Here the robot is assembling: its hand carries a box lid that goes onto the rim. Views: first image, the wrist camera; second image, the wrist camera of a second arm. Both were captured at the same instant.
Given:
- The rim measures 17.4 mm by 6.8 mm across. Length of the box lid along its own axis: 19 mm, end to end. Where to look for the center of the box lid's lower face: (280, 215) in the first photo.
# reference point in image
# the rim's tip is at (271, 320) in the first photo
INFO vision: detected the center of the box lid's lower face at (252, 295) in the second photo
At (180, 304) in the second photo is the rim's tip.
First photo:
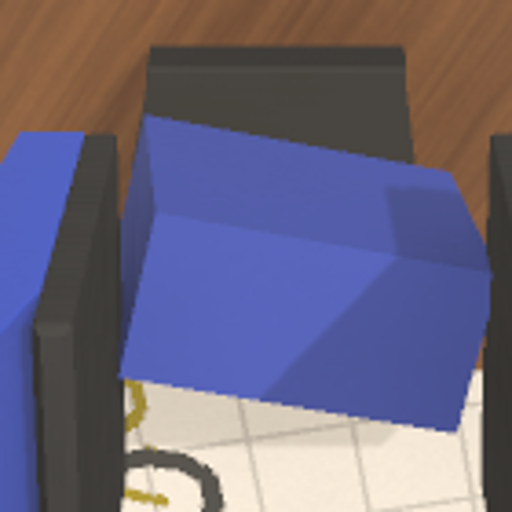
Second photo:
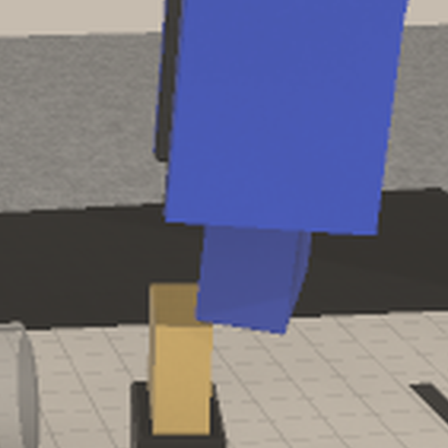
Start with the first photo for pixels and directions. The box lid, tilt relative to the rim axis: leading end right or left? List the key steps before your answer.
Leading end at (280, 215)
10 mm back along its center line: (294, 269)
If it were straight, that would be at (279, 279)
The difference has a component of 15.3 px right
At about 15.4 px/mm, that's 15.3 / 15.4 = 1.0 mm
Its tail end leans asin(1.0 / 10) = 6° that way, so its leading end points left
So: left
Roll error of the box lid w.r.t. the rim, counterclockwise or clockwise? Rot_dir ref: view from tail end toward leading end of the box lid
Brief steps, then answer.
Across its leading end, its midline runs from (128, 187) to (430, 242)
Matched to the rim, that would run from (125, 221) to (434, 209)
So it's rolled about 13° clockwise
So: clockwise
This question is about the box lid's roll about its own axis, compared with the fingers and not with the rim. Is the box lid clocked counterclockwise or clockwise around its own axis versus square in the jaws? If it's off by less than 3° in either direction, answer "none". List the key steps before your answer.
Across its leading end, its midline runs from (128, 187) to (430, 242)
Square in the fingers, that would run from (125, 221) to (434, 210)
So it's rolled about 13° clockwise
So: clockwise
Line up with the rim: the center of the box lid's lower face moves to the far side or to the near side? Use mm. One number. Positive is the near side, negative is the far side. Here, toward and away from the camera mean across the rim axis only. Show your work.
The first photo: leading end at (280, 215), rim at (271, 320)
The second photo: leading end at (252, 295), rim at (180, 304)
Let g be the gap along the axis, d the offset away from the first photo's camera, and s the offset to the right in the first photo
s ≈ 0.5 mm
In the first photo it looks -7.2 mm out along the axis: 0.46 g + 0.89 d = -7.2
In the second photo it looks 1.4 mm out along the axis: 0.95 g - 0.01 d - 0.3 s = 1.4
Solving: g = 1.5 mm, d = -8.9 mm
So: -8.9
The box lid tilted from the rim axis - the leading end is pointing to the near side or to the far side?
far side
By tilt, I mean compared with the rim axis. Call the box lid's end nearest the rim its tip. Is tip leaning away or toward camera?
away
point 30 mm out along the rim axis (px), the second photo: (187, 65)
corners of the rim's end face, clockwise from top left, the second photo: (150, 283), (203, 284), (212, 326), (155, 326)
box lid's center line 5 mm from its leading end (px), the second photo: (257, 258)
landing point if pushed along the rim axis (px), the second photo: (252, 307)
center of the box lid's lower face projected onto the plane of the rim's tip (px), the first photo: (281, 206)
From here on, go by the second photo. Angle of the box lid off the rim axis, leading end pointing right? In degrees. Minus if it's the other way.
-4
